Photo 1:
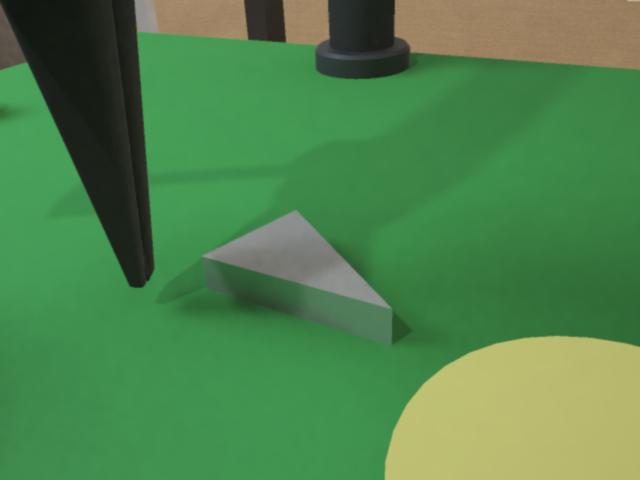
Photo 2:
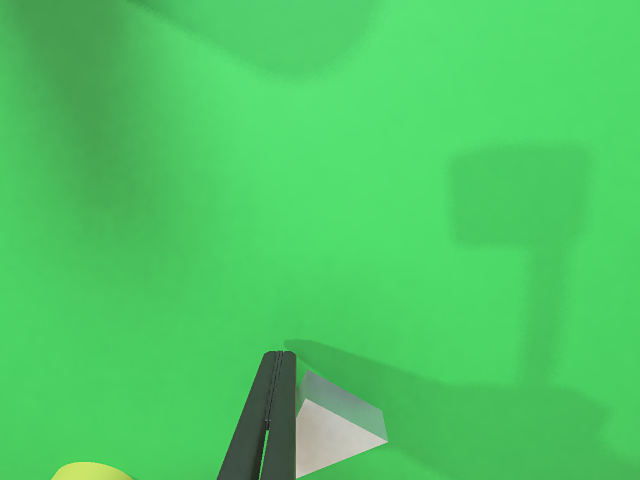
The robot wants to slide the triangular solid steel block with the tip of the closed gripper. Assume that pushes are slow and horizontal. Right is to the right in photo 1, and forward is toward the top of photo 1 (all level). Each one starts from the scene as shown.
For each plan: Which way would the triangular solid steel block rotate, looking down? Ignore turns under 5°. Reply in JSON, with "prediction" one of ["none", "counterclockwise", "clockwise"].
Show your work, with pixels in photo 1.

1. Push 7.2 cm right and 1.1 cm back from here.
Center of mass: (293, 270)
Path: (143, 279) to (316, 288)
Looking along the push, its line passes 1.6 cm right of the center of mass.
Pushing on the right turns it counterclockwise.
Answer: {"prediction": "counterclockwise"}

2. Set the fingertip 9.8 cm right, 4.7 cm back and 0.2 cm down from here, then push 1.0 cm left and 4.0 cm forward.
Center of mass: (293, 270)
Path: (392, 355) to (357, 286)
Looking along the push, its line passes 2.2 cm right of the center of mass.
Pushing on the right turns it counterclockwise.
Answer: {"prediction": "counterclockwise"}

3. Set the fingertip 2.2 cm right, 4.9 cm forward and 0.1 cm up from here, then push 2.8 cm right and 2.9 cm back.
Center of mass: (293, 270)
Path: (214, 217) to (267, 247)
Looking along the push, its line passes 0.1 cm left of the center of mass.
That leaves almost no lever to turn it.
Answer: {"prediction": "none"}

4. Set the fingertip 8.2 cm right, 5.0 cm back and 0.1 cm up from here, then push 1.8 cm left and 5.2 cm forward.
Center of mass: (293, 270)
Path: (346, 356) to (297, 270)
The line of the push goes through the center of mass.
The fingertip meets that side 47° from head-on, so it slides along it, and the force ends up right of the center of mass.
That turns it counterclockwise.
Answer: {"prediction": "counterclockwise"}

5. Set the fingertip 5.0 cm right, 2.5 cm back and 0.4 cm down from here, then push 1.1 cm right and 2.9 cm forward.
Center of mass: (293, 270)
Path: (257, 323) to (289, 276)
The line of the push goes through the center of mass.
That leaves almost no lever to turn it.
Answer: {"prediction": "none"}
